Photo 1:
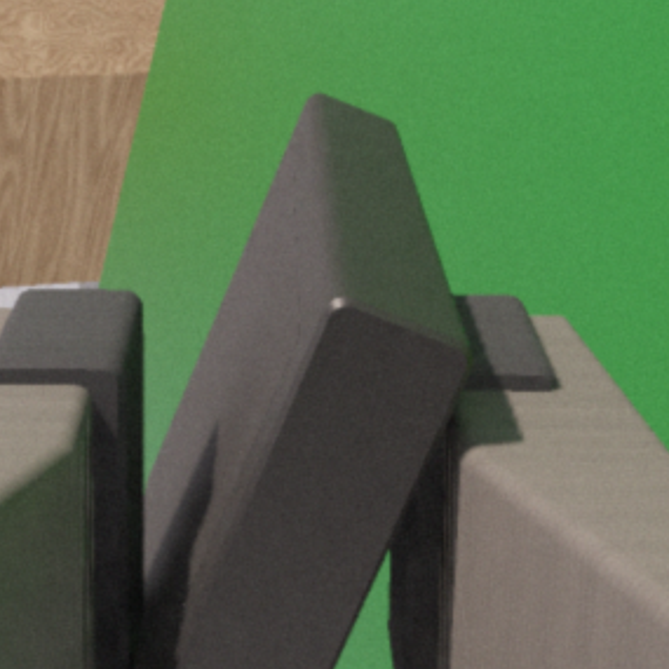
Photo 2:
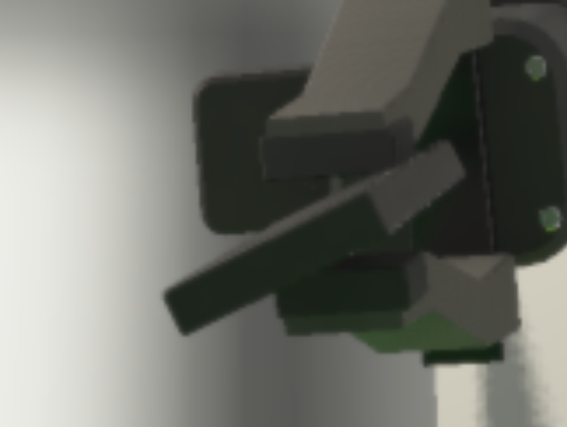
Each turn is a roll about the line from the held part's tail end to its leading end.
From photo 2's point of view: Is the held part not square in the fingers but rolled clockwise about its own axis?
No
